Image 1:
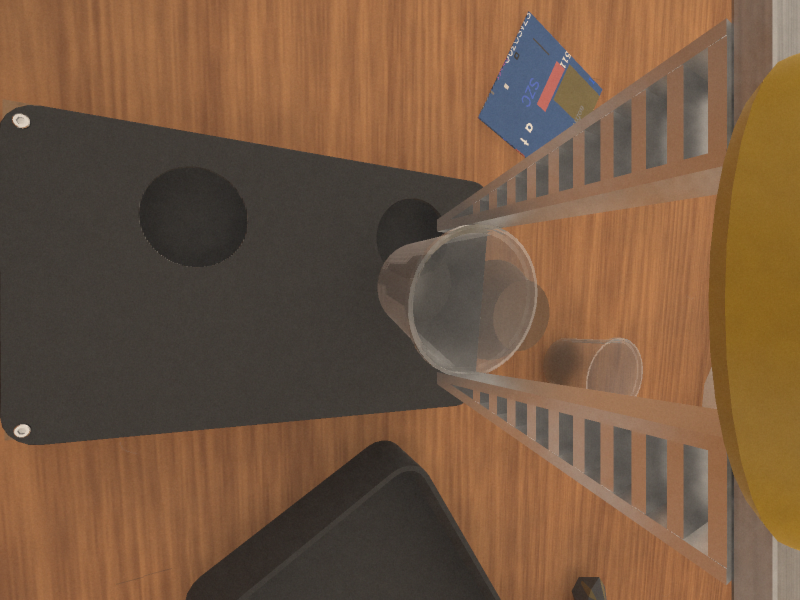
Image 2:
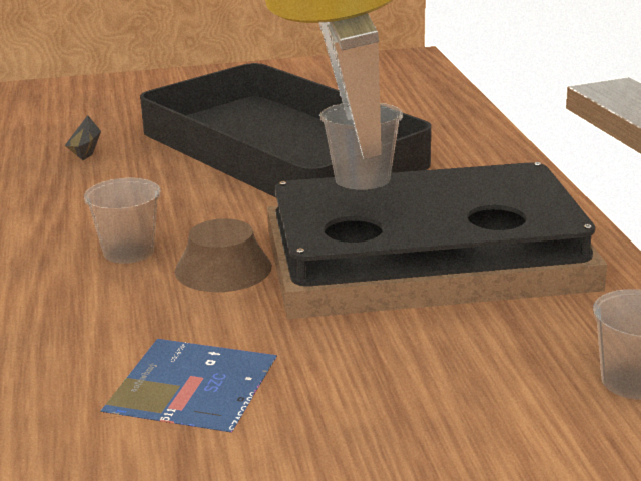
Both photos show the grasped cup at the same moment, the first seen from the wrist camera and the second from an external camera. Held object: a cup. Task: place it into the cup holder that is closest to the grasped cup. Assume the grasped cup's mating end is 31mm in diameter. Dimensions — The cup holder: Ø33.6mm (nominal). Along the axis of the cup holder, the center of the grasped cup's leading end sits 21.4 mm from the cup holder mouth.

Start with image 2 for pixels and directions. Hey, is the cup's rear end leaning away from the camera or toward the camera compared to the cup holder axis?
away
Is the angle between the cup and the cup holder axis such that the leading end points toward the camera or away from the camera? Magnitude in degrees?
toward, 3.4 deg
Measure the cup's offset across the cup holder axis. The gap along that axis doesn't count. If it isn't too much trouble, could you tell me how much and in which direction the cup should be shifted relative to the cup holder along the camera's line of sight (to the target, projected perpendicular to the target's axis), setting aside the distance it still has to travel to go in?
19.3 mm toward the camera
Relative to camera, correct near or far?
Near
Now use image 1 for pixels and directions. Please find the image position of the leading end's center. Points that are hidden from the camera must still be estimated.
(415, 285)
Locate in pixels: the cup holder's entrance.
(413, 238)
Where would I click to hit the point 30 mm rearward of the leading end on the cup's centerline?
(460, 297)
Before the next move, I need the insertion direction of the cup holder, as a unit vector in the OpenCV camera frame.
[-0.44, -0.10, 0.89]
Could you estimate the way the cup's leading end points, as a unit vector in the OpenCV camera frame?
[-0.44, -0.16, 0.88]
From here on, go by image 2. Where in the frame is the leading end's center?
(362, 180)
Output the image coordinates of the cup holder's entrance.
(353, 229)
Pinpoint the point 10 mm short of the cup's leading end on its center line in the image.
(362, 163)
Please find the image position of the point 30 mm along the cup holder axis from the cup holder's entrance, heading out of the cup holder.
(352, 180)
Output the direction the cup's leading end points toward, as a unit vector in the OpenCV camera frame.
[0.03, 0.92, 0.39]
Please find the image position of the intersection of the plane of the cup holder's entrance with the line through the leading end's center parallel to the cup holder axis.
(362, 214)
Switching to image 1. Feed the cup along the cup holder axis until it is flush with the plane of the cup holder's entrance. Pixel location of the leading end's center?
(392, 281)
